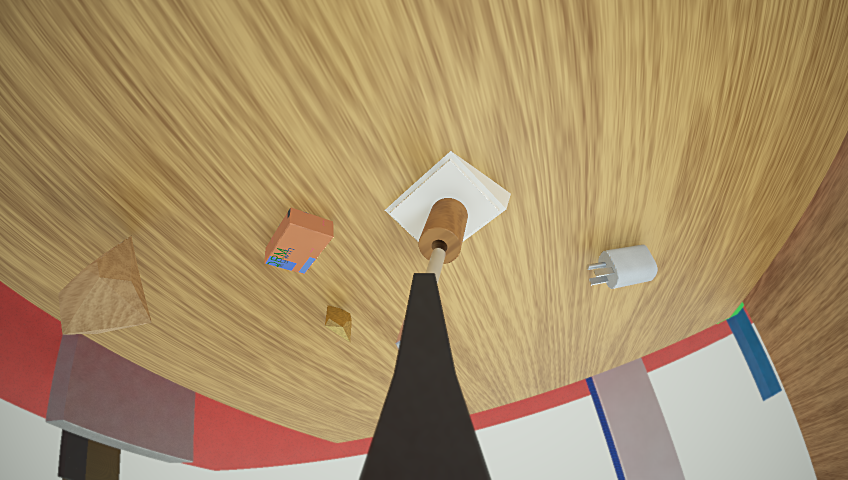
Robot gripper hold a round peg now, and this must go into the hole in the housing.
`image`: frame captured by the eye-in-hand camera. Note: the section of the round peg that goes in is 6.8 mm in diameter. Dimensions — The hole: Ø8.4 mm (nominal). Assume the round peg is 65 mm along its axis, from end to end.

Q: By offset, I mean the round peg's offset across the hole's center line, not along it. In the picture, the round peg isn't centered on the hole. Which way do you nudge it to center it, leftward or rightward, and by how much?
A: Leftward, 0.8 mm
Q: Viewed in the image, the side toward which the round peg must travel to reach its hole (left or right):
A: Left
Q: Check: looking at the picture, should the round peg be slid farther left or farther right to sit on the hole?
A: Farther left
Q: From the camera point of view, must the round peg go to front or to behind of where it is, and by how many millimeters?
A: To behind, 2.2 mm
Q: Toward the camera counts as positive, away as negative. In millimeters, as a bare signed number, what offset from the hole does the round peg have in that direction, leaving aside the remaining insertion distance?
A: 2.2
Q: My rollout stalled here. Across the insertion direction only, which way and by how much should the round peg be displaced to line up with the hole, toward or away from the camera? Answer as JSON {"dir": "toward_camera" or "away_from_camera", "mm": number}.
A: {"dir": "away_from_camera", "mm": 2.2}
